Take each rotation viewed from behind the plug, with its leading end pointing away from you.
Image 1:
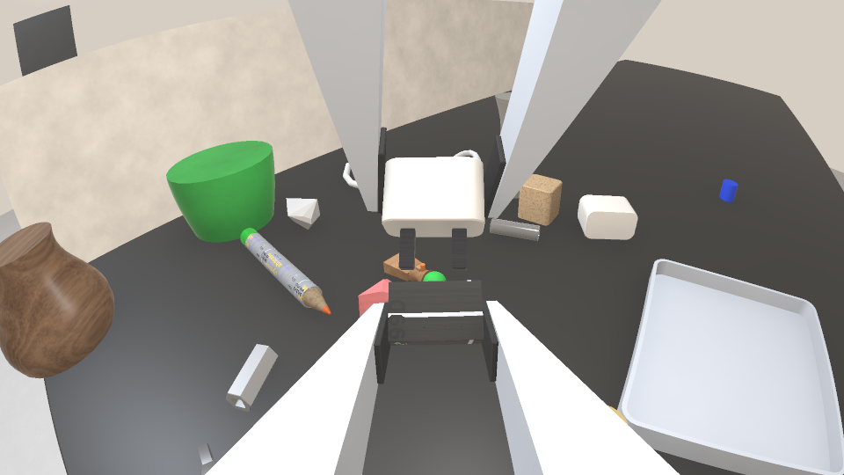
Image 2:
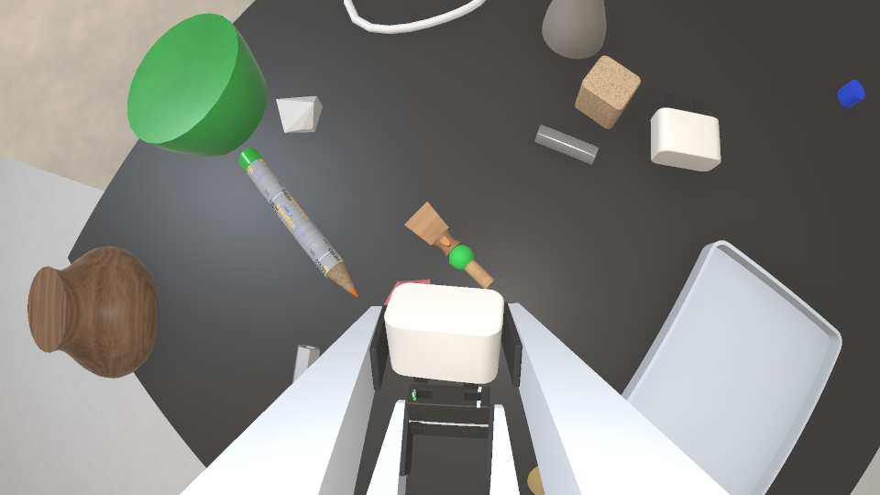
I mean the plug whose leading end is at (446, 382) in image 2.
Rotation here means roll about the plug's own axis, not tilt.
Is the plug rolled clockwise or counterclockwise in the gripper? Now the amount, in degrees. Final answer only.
Clockwise, 9°

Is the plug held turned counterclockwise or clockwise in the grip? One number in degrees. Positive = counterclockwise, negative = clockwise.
-9
